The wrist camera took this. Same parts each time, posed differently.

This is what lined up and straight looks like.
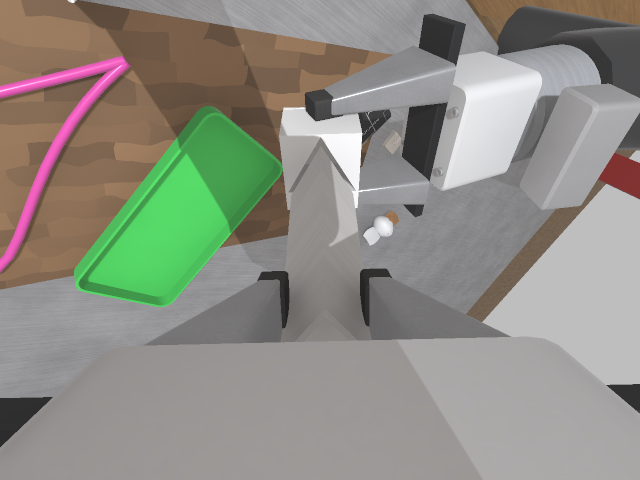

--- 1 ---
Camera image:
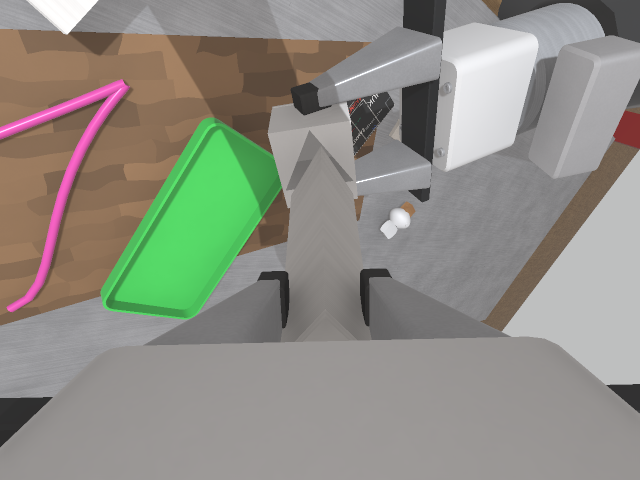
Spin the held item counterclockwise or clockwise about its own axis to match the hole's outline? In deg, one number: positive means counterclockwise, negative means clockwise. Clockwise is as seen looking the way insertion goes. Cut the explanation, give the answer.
7
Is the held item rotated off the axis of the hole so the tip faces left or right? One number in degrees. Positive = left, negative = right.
-1
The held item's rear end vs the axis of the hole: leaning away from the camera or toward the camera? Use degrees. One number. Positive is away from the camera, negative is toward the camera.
0
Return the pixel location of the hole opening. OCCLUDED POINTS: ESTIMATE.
(316, 168)
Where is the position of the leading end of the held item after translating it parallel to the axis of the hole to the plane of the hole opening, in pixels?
(321, 174)

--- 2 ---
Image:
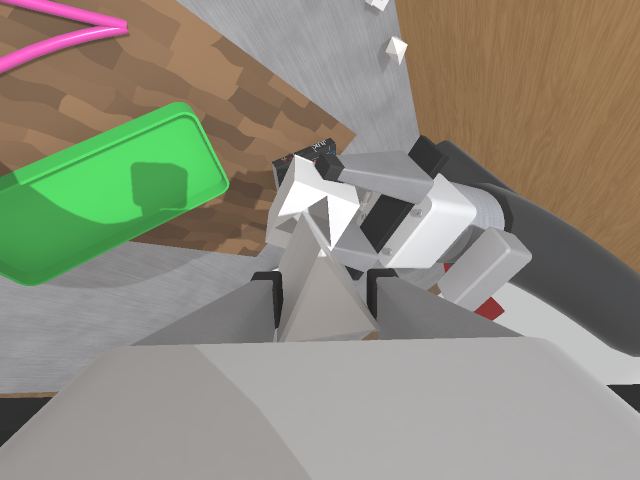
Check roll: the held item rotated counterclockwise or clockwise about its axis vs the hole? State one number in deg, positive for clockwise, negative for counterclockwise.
-29
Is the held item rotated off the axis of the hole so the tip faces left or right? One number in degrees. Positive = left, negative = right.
4
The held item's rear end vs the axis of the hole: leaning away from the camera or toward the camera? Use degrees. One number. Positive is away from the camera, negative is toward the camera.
-27
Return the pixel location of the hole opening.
(311, 224)
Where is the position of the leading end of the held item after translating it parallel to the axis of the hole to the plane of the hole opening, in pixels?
(305, 234)

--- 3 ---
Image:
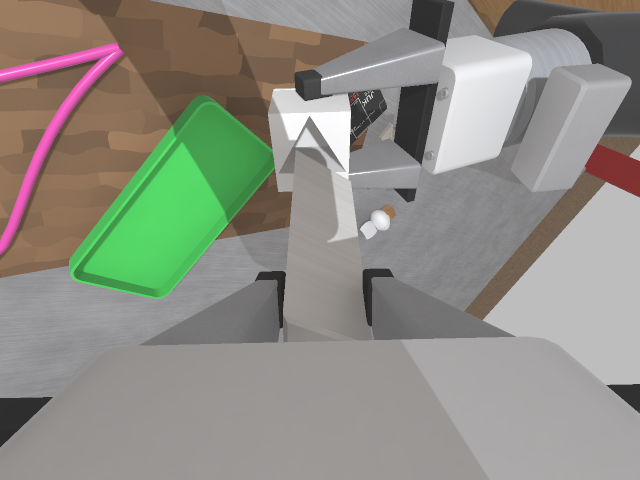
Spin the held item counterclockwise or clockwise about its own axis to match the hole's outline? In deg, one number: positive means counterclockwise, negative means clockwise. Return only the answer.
-25
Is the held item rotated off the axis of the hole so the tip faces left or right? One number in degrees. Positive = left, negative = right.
0
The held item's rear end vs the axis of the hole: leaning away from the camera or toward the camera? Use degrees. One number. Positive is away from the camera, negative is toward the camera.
0
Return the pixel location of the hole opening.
(311, 155)
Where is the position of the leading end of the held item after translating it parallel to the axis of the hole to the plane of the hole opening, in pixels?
(314, 167)

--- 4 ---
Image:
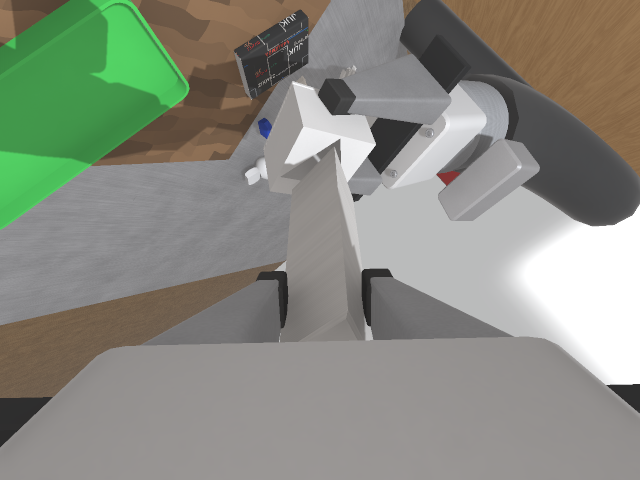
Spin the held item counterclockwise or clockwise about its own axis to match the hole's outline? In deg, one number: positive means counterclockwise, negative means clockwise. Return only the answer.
-14
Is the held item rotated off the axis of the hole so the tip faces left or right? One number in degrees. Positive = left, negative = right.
-7
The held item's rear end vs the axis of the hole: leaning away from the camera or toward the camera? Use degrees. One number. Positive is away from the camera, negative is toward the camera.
-18
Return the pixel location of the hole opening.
(320, 168)
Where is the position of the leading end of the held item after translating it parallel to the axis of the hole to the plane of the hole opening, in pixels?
(324, 171)

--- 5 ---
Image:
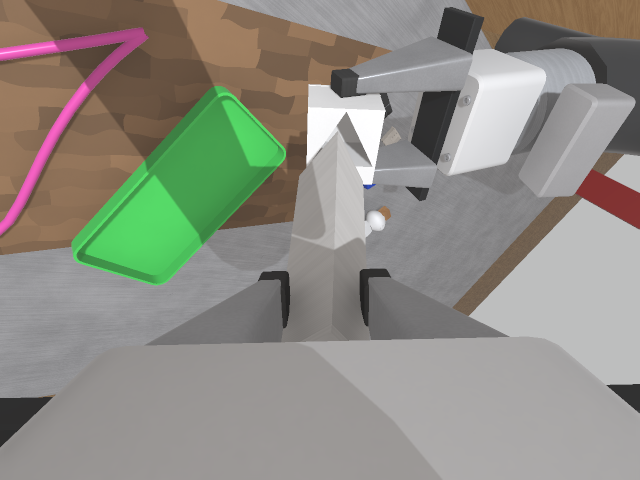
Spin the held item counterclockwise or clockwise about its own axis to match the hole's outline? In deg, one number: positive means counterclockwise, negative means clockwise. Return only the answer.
2
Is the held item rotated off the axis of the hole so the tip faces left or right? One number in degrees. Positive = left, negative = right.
-4
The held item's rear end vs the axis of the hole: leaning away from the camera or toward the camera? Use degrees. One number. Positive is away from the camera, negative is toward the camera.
7
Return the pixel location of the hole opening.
(342, 149)
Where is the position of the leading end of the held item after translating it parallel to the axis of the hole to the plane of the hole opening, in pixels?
(331, 140)

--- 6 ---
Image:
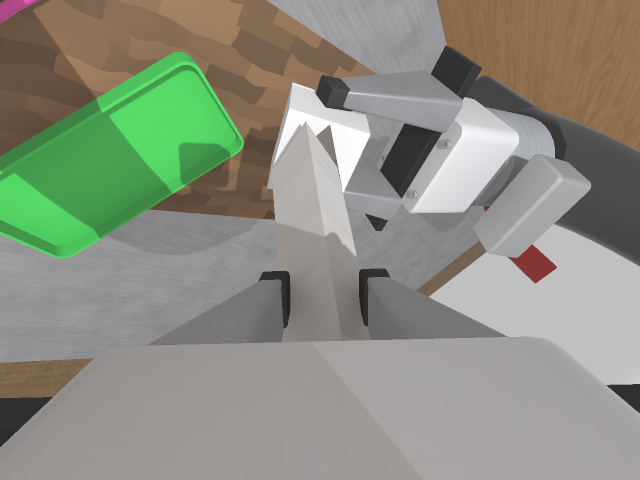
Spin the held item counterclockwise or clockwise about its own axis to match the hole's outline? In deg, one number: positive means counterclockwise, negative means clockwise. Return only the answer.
-17
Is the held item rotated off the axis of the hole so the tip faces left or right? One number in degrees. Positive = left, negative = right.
7
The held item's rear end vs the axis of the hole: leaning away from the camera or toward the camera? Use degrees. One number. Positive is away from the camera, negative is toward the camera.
13
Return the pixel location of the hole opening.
(315, 162)
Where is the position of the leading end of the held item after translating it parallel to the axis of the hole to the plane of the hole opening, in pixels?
(304, 148)

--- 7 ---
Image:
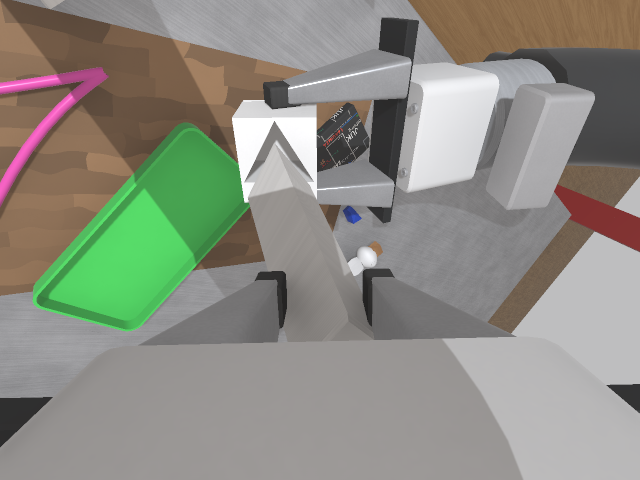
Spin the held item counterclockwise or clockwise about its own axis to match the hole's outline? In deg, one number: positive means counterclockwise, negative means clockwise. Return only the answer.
-2
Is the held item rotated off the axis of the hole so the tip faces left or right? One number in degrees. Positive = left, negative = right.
20
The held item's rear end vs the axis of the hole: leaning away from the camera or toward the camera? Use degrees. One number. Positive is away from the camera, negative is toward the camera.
6
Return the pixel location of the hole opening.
(277, 163)
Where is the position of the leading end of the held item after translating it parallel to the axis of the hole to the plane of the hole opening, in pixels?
(278, 169)
